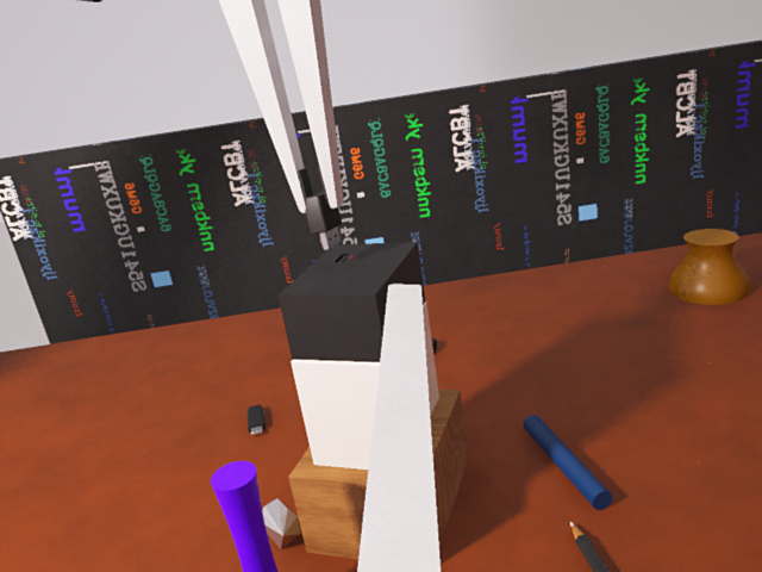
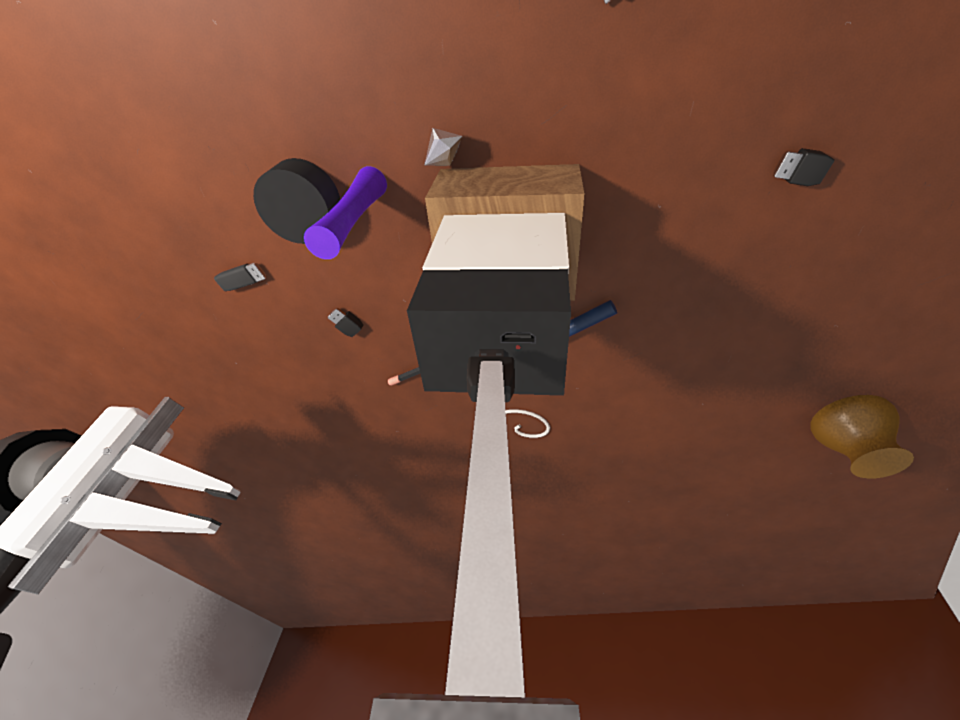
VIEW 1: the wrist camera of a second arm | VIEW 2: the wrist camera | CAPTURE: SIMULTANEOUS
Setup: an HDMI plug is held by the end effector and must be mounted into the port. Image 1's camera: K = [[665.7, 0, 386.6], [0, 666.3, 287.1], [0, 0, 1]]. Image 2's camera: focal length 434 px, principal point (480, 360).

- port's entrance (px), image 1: (341, 258)
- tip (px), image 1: (331, 246)
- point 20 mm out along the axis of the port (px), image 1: (335, 221)
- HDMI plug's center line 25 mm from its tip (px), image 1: (319, 197)
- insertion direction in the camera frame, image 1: [0.14, 0.92, 0.37]
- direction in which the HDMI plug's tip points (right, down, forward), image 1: [0.22, 0.94, 0.26]
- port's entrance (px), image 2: (518, 337)
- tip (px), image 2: (491, 353)
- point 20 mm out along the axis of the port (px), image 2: (515, 369)
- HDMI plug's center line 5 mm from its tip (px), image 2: (491, 360)
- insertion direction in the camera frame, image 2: [0.11, -0.66, 0.74]
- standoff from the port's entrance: 1.04 cm
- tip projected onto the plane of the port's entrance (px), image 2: (493, 337)
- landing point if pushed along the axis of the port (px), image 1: (334, 265)
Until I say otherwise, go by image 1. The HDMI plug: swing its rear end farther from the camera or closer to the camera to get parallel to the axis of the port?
closer
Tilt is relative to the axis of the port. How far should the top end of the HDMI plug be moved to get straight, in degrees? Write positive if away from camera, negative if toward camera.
-7.2°
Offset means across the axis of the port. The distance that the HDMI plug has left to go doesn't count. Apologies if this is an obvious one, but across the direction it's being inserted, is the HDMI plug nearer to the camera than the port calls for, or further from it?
nearer
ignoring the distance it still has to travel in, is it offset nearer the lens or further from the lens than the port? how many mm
nearer the lens, 9.7 mm
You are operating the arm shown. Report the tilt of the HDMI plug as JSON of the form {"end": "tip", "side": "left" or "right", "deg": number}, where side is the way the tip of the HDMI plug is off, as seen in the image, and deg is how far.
{"end": "tip", "side": "right", "deg": 3.4}
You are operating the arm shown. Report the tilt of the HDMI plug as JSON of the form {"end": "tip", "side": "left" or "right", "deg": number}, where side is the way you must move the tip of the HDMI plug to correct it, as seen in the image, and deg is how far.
{"end": "tip", "side": "left", "deg": 3.4}
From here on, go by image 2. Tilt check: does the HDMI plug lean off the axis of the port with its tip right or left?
left
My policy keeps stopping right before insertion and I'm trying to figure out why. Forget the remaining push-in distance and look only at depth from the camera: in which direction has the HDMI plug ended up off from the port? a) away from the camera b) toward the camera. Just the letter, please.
a
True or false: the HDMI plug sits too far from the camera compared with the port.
True
